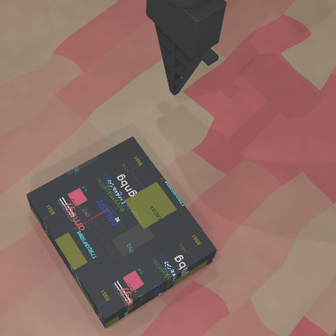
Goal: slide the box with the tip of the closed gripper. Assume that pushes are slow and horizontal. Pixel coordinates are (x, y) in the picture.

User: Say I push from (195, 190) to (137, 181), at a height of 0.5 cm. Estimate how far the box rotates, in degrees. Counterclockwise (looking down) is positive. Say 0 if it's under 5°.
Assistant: 14
